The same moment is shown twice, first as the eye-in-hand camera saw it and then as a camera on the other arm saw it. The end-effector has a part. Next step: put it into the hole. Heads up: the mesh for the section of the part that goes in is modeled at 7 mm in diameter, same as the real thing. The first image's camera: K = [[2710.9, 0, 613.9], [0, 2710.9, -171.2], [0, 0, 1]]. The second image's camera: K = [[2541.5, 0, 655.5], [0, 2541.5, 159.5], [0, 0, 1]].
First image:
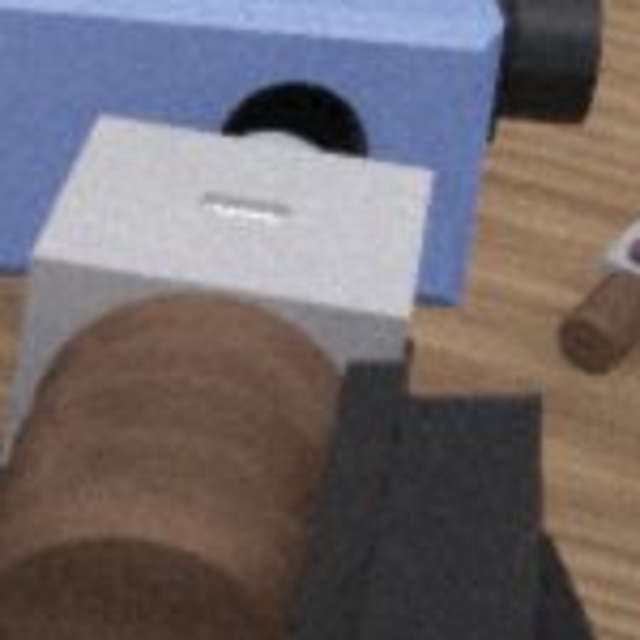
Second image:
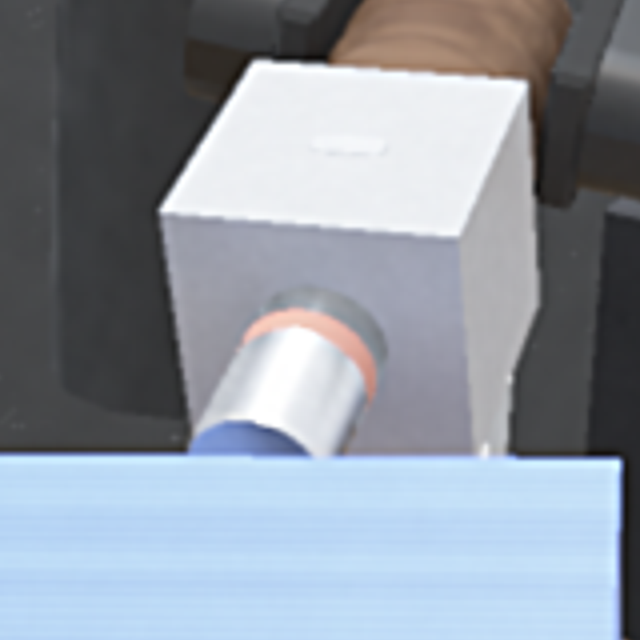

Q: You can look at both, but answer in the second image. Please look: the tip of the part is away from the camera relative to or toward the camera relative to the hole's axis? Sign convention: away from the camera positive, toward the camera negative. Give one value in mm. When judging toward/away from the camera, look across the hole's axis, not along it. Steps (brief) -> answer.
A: The second image: leading end at (255, 475), hole at (204, 571)
The first image: leading end at (272, 195), hole at (292, 152)
Let g be the gap along the axis, d the offset away from the second image's camera, and s the offset to the right in the second image
s ≈ 1.3 mm
In the second image it looks 4.8 mm out along the axis: 0.69 g - 0.72 d + 0.01 s = 4.8
In the first image it looks 1.9 mm out along the axis: 0.38 g + 0.92 d - 0.01 s = 1.9
Solving: g = 6.4 mm, d = -0.5 mm
Final answer: -0.5

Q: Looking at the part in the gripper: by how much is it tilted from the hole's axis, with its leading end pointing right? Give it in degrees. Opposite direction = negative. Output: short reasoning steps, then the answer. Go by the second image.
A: Leading end at (255, 475)
30 mm back along its center line: (418, 144)
If it were straight, that would be at (330, 131)
The difference has a component of 88.8 px right
At about 17.71 px/mm, that's 88.8 / 17.71 = 5.0 mm
Its rear end leans asin(5.0 / 30) = 10° that way, so its leading end points left
Final answer: -10

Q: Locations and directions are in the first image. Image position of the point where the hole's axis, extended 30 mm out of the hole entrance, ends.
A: (334, 428)

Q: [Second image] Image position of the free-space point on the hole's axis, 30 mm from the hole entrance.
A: (291, 196)

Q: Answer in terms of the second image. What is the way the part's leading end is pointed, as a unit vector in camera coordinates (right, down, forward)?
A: [-0.18, 0.52, -0.83]

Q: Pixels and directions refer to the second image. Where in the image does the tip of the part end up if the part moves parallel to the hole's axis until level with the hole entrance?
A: (235, 567)

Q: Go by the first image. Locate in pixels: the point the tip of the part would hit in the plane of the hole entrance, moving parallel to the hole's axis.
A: (265, 146)
